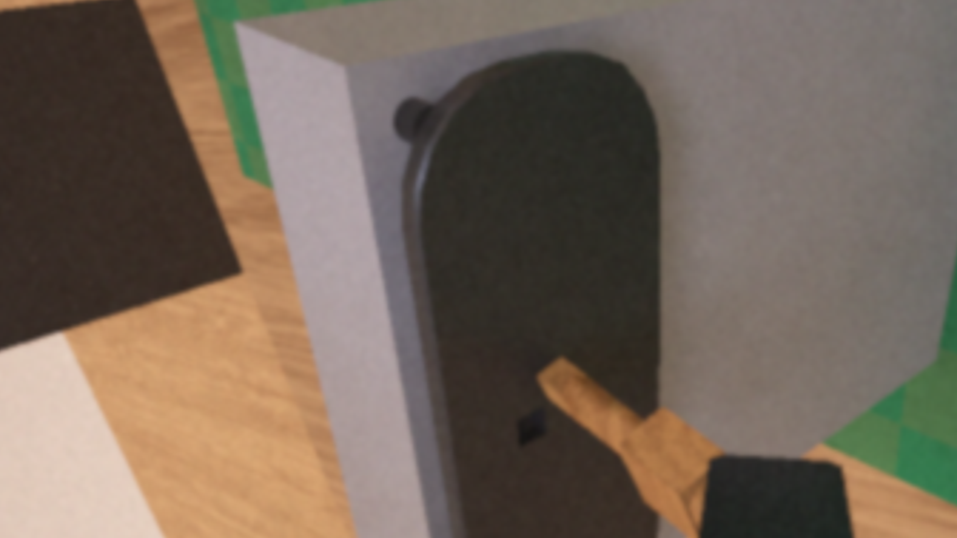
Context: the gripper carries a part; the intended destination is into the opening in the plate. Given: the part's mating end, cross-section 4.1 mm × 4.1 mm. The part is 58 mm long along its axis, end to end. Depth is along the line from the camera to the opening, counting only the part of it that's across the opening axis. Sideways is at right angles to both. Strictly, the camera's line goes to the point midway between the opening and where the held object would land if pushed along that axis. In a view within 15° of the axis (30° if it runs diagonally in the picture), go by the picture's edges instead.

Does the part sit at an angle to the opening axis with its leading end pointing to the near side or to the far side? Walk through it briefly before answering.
Leading end at x=554, y=376
20 mm back along its center line: x=647, y=450
If it were straight, that would be at x=665, y=440
The difference has a component of 8.5 px to the near side
At about 4.68 px/mm, that's 8.5 / 4.68 = 1.8 mm
Its back end leans asin(1.8 / 20) = 5° that way, so its leading end points to the far side
Answer: Far side

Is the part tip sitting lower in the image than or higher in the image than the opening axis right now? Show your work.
Leading end at x=554, y=376, opening at x=532, y=426
Gap along the axis ≈ 2.0 mm
Pushed straight in, it lands at x=544, y=371
Its miss has a component of 54.3 px toward the top of the picture
Scale that way ≈ 7.54 px/mm
Offset = 54.3 / 7.54 = 7.2 mm
Answer: Higher

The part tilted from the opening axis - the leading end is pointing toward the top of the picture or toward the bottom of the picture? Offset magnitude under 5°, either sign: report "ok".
Up

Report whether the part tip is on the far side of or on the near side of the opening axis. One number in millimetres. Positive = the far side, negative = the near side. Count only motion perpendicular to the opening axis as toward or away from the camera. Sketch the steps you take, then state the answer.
Leading end at x=554, y=376, opening at x=532, y=426
Gap along the axis ≈ 2.0 mm
Pushed straight in, it lands at x=544, y=371
Its miss has a component of 19.1 px to the near side
Scale that way ≈ 5.06 px/mm
Offset = 19.1 / 5.06 = 3.8 mm
Answer: -3.8

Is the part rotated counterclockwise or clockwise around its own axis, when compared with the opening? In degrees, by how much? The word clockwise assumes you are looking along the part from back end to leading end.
Can't tell exactly from this view: somewhere between 2° clockwise and 31° counterclockwise. I'd look again from closer, or from another side.
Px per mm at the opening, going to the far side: 5.0
